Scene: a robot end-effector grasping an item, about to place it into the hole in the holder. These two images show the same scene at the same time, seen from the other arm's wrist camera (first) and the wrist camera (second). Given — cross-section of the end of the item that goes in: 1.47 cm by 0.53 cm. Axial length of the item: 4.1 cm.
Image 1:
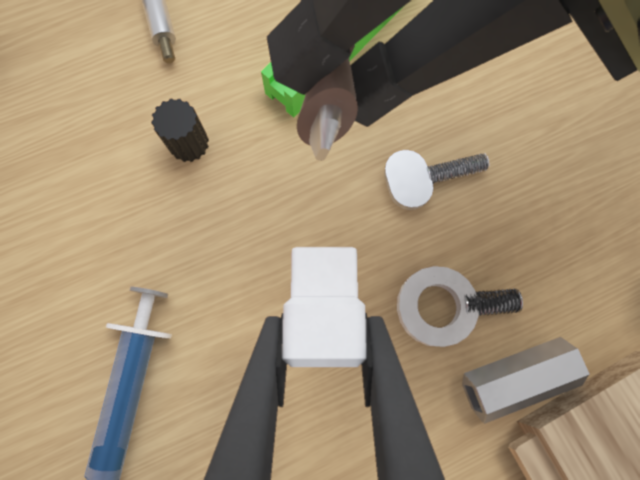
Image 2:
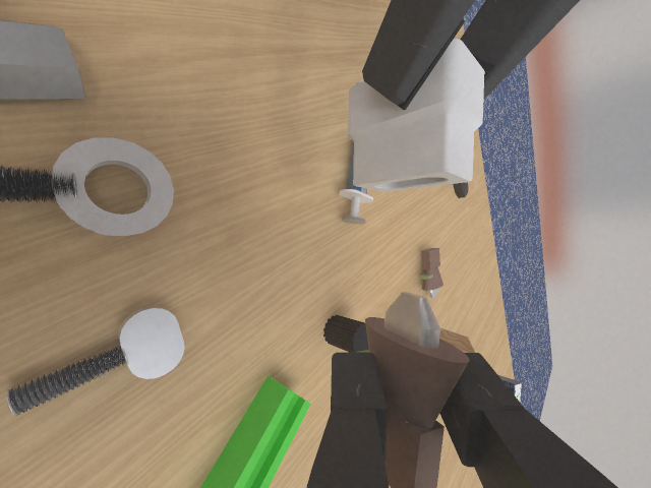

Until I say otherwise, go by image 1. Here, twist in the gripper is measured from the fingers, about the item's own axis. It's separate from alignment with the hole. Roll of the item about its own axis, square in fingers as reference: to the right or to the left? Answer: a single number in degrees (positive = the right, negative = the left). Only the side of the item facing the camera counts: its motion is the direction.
-31
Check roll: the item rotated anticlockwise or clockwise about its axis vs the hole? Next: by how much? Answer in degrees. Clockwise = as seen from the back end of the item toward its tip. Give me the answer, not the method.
Anticlockwise, 15°
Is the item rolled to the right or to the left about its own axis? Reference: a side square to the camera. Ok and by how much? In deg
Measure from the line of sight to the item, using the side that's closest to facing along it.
Right, 12°
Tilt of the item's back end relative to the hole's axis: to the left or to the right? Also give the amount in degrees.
Right, 5°
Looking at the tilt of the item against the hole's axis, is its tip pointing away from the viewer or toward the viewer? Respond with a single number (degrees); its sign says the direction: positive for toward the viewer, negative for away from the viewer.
+3
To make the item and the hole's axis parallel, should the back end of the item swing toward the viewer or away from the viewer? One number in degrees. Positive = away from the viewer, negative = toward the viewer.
-3
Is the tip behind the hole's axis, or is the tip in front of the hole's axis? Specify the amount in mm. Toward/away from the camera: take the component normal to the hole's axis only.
In front, 2 mm
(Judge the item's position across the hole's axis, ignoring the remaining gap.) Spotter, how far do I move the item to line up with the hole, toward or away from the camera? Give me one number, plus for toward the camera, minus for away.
-2 mm
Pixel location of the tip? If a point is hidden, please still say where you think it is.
[322, 154]
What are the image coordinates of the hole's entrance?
[324, 258]
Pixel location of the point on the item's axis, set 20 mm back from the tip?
[329, 84]
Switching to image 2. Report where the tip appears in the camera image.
[413, 294]
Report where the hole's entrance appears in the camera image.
[409, 183]
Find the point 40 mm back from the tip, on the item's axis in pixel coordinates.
[393, 465]
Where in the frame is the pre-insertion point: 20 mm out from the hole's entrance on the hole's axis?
[406, 270]
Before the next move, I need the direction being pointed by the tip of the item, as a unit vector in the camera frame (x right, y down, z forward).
[0.11, -0.99, -0.01]
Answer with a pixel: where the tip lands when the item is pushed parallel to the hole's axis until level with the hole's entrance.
[417, 183]
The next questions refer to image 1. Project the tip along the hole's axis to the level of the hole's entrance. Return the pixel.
[322, 257]
